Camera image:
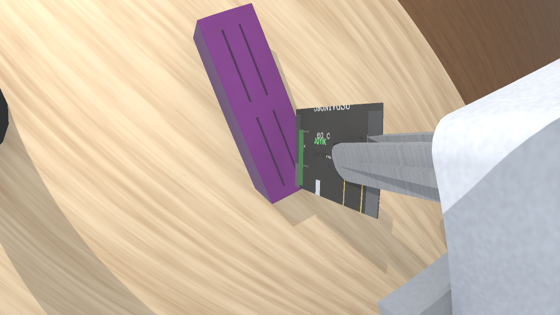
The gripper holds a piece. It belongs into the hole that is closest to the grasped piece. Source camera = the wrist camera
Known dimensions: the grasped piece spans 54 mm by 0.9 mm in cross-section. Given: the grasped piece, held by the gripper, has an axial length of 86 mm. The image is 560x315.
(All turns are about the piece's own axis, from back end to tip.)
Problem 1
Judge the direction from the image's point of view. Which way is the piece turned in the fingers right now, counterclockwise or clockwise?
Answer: clockwise
